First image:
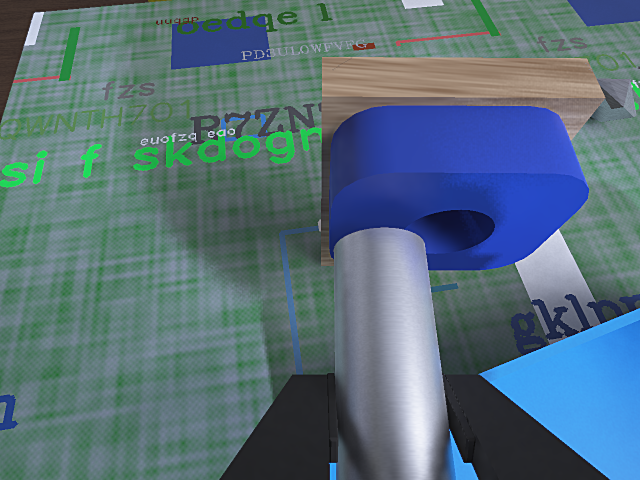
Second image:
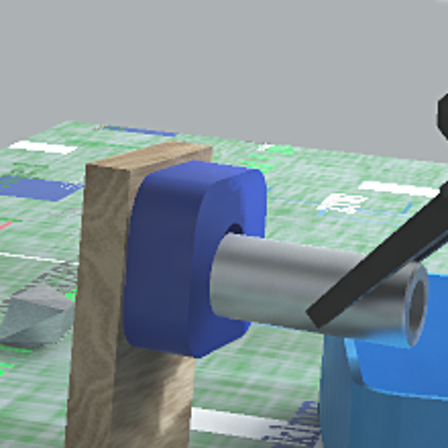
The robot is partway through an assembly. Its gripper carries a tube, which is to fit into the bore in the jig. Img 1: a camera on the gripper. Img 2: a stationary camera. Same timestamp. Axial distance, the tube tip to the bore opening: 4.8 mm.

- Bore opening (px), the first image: (446, 233)
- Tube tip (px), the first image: (378, 250)
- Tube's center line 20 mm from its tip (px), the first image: (384, 335)
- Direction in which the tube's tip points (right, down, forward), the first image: [0.01, -0.88, 0.47]
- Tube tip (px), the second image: (225, 274)
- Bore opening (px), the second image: (230, 264)
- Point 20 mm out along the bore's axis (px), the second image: (303, 276)
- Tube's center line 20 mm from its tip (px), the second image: (300, 287)
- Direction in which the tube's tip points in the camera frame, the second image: [-0.90, -0.10, 0.42]
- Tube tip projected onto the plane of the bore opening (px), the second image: (207, 271)
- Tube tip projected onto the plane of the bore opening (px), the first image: (377, 232)

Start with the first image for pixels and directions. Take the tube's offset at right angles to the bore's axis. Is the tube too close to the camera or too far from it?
Too close

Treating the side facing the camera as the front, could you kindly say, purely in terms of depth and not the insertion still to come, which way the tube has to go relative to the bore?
Toward the back

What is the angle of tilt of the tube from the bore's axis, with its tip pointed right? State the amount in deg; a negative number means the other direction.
0.0
